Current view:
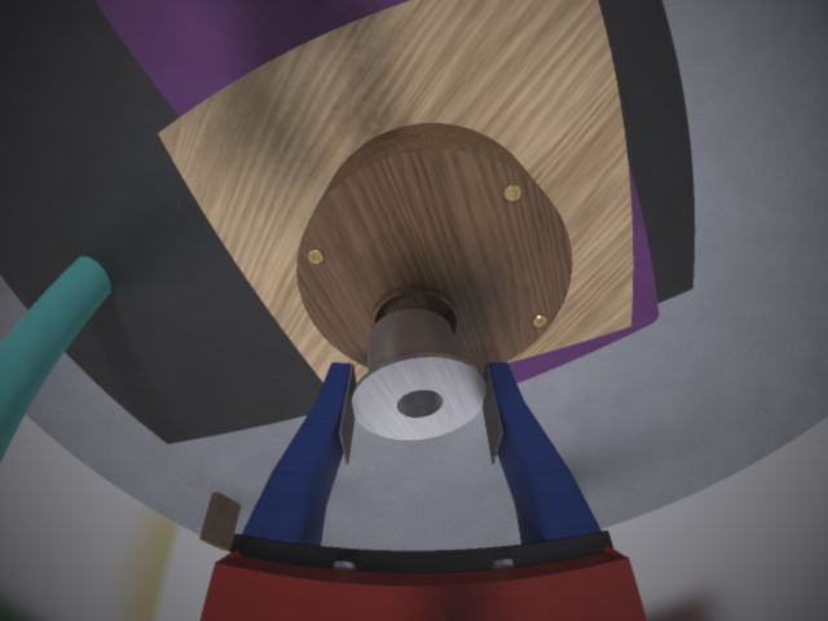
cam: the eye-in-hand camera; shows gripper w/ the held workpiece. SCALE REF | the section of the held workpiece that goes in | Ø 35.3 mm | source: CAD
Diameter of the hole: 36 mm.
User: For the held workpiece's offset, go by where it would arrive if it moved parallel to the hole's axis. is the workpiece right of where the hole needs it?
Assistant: no
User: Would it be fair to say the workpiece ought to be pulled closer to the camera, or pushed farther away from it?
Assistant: pushed
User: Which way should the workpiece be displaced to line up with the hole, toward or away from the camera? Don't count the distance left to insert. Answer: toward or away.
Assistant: away
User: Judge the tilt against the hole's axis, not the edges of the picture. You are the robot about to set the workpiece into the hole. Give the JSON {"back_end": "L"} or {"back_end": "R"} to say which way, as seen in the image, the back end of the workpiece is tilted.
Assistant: {"back_end": "R"}
